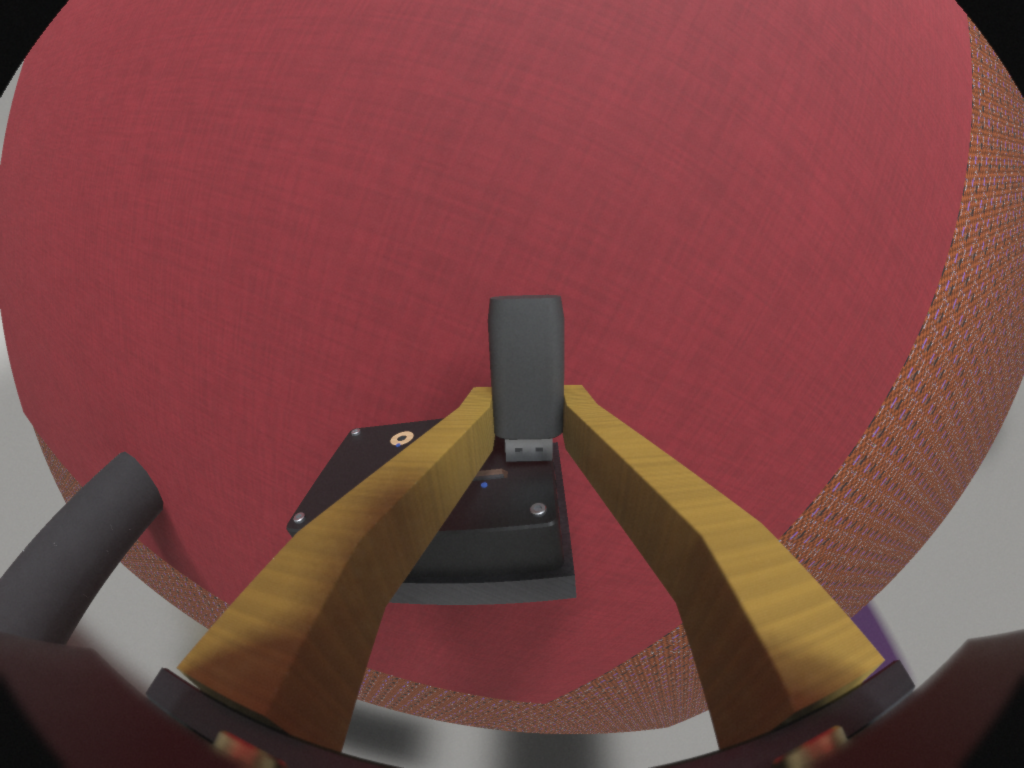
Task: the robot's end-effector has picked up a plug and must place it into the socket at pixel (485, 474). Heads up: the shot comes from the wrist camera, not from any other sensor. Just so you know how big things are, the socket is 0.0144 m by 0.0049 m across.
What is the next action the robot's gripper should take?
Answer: Swing the plug's rear end 8 degrees left and 4 degrees towards the camera, pivoting on its leading end. Move the plug 14.5 mm left and 2.7 mm away from the camera. Then guide it straight in.
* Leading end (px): [529, 457]
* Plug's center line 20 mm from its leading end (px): [527, 397]
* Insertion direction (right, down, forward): [0.16, 0.90, 0.42]
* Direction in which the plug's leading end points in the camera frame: [0.04, 0.94, 0.33]
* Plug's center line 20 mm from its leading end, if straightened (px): [519, 401]
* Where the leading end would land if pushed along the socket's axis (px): [531, 470]
